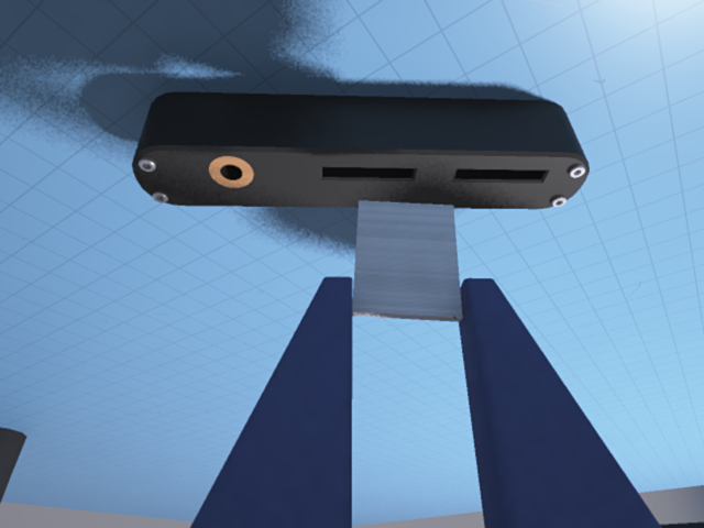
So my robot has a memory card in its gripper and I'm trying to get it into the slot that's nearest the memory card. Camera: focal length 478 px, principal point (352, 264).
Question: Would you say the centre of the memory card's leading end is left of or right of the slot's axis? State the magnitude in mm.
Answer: right, 9 mm
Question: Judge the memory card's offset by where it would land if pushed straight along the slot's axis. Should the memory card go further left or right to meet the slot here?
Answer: left
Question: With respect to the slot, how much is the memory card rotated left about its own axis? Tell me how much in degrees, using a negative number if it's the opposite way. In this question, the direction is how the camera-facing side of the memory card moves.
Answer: +2
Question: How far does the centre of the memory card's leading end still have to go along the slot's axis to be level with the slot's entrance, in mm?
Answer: 16 mm
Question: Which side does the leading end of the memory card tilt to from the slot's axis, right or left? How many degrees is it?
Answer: right, 5°
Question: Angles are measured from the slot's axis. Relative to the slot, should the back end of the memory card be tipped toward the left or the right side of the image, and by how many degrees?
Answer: Toward the right side, 5 degrees
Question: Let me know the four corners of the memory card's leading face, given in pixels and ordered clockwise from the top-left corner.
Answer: (358, 200), (453, 204), (451, 210), (358, 205)
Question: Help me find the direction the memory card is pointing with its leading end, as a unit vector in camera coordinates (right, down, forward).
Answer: [0.06, -0.83, 0.55]
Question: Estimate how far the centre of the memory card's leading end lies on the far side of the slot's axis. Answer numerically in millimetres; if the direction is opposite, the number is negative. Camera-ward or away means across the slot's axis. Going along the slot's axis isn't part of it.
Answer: -3
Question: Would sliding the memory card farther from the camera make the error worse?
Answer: No
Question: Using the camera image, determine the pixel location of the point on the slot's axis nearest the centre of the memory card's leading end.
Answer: (371, 217)
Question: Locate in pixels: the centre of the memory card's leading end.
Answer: (405, 205)
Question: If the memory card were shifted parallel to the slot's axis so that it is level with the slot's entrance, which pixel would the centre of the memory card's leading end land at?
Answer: (400, 161)
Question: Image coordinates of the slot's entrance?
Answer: (368, 174)
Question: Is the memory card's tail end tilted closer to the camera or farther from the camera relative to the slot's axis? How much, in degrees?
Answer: farther, 1°
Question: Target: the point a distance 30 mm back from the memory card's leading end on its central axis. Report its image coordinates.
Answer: (406, 309)
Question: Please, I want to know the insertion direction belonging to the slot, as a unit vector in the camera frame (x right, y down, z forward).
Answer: [-0.03, -0.82, 0.57]
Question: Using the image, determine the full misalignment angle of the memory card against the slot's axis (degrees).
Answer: 5°
